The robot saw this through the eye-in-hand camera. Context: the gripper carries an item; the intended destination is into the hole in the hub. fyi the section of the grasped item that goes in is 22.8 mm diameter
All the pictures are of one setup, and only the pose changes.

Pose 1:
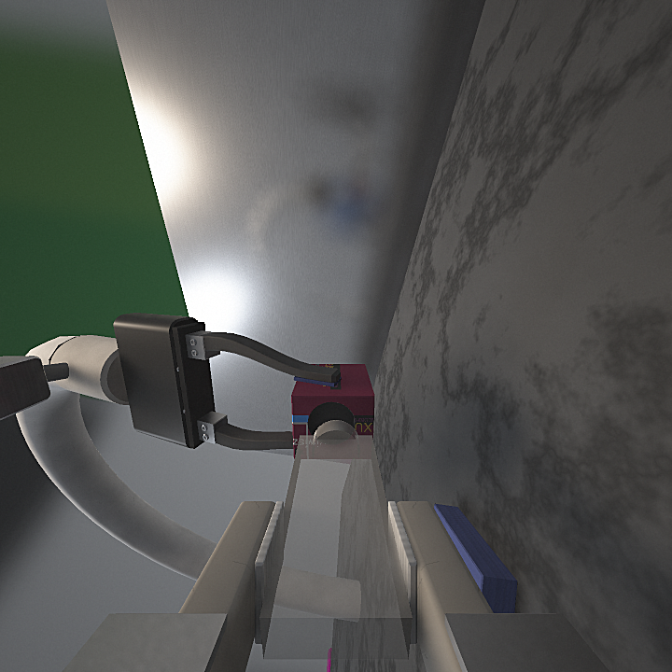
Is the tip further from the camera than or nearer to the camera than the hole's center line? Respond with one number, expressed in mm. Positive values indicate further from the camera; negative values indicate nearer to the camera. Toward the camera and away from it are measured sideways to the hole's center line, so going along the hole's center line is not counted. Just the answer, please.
-0.1
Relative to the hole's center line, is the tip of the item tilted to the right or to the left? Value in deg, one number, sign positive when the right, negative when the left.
0
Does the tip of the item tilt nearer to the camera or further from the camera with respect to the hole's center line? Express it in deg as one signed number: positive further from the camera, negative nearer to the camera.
0
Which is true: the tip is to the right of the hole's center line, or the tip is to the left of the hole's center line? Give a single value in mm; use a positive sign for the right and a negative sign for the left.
2.5
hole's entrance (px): [331, 423]
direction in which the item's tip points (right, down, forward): [0.00, -0.23, 0.97]
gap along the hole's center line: 14.1 mm

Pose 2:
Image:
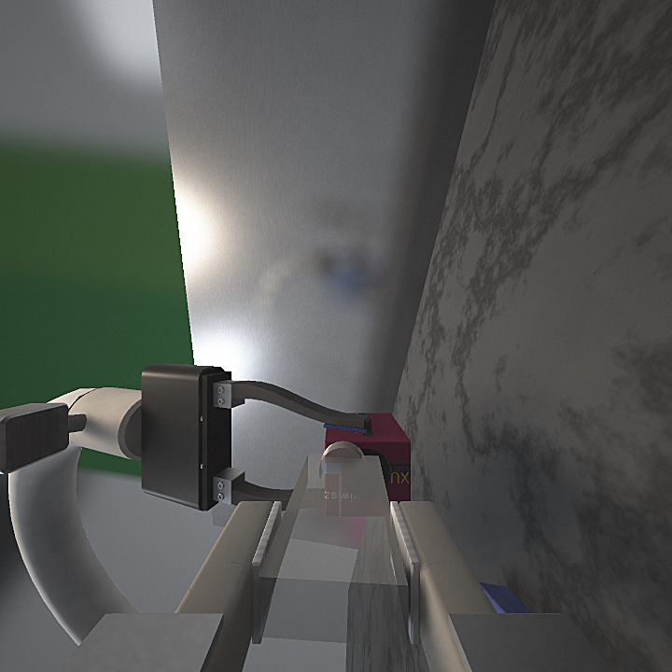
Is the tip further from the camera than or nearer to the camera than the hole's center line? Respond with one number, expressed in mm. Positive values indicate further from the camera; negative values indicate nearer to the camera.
-9.8
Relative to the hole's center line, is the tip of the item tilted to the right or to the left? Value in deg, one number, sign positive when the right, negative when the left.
3
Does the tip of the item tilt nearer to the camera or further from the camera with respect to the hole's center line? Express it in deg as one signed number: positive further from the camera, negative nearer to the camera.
2
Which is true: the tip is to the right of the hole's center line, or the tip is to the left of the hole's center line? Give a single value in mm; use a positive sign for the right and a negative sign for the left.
-10.9
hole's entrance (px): [366, 473]
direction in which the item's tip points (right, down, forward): [0.06, 0.03, 1.00]
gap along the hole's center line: 5.0 mm

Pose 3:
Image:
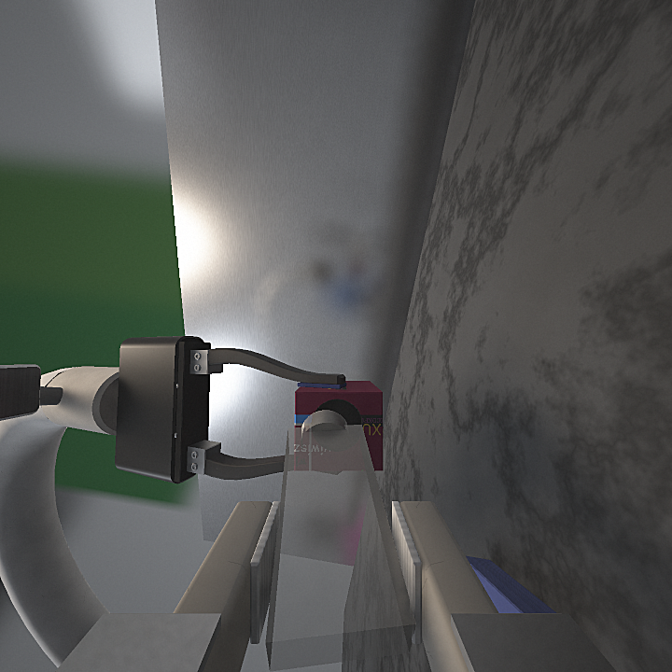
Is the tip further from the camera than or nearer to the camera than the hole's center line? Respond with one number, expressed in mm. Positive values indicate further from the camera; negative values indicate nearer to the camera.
0.5
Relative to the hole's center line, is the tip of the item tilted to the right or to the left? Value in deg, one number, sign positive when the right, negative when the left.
-7
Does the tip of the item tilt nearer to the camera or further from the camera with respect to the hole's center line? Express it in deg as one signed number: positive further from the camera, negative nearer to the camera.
-25
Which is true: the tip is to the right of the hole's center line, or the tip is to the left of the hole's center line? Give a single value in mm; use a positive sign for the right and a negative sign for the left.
-6.2
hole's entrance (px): [337, 425]
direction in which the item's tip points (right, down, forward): [-0.09, -0.37, 0.93]
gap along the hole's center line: 4.8 mm

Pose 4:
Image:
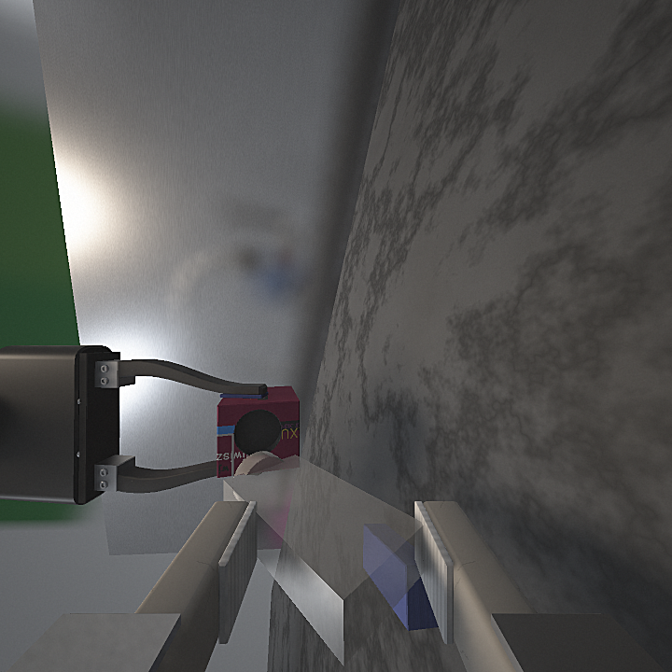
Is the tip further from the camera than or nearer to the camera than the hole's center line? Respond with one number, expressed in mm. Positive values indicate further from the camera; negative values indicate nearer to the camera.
9.5
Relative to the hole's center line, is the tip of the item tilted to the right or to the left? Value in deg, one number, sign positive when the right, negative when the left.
-28
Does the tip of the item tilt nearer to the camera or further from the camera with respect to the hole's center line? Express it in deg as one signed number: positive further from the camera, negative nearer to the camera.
3
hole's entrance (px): [258, 432]
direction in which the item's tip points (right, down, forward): [-0.68, 0.03, 0.73]
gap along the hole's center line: 30.7 mm

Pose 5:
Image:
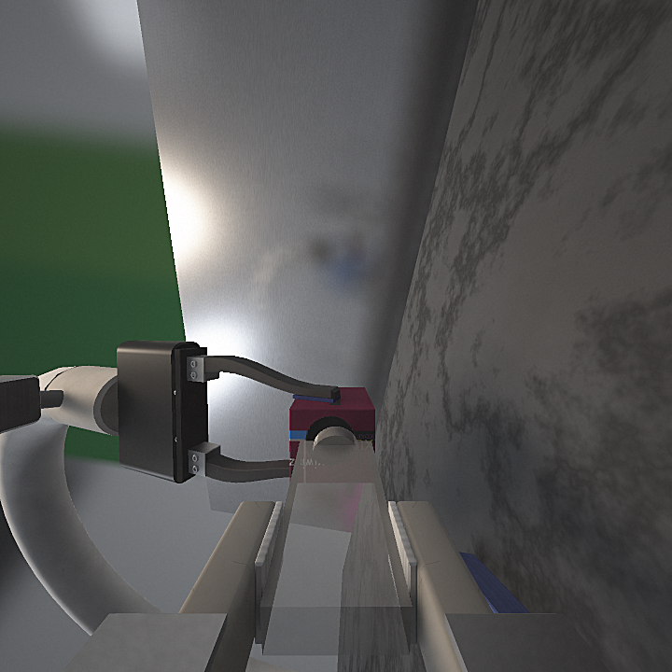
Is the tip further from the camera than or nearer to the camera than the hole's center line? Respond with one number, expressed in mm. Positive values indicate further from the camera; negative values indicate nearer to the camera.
0.1
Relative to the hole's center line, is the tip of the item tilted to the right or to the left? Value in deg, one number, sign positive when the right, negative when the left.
0
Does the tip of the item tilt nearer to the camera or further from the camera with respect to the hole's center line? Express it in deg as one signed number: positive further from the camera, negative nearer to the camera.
-7
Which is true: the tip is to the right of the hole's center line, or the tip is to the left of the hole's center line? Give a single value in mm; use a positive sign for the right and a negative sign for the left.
2.7
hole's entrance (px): [330, 440]
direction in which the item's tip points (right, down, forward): [0.00, -0.15, 0.99]
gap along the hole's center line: 6.2 mm

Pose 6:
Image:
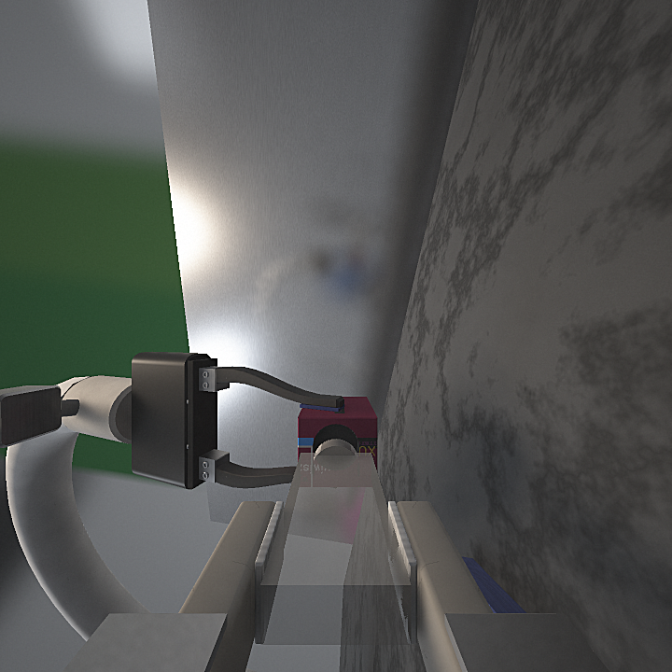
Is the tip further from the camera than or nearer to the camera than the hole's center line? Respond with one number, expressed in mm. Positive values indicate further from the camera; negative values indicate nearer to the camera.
0.0
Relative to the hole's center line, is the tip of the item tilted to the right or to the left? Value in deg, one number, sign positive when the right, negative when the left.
0
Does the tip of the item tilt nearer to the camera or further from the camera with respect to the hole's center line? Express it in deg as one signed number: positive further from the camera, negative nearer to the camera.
0
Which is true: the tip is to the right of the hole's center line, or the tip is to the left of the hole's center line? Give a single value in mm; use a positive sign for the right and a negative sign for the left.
0.0
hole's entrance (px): [336, 447]
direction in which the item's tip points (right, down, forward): [0.00, 0.00, 1.00]
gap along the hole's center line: 15.7 mm

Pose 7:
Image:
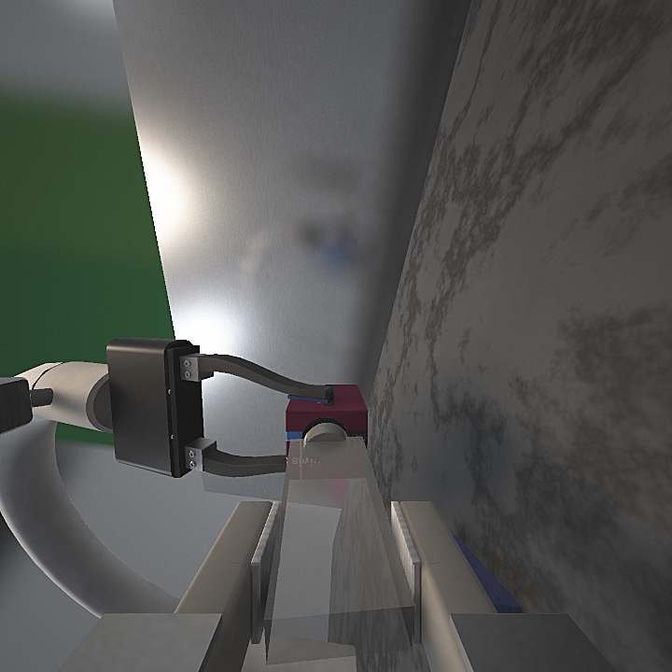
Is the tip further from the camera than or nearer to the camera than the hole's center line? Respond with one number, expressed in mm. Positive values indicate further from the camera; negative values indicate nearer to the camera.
-5.8
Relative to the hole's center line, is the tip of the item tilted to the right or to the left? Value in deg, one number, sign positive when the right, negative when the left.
-2
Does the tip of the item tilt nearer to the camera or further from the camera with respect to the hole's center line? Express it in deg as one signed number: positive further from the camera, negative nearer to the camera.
-6
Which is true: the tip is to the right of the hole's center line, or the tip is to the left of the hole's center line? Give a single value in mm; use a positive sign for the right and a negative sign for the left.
0.4
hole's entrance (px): [325, 440]
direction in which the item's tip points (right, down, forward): [-0.08, -0.20, 0.98]
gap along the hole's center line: 13.1 mm
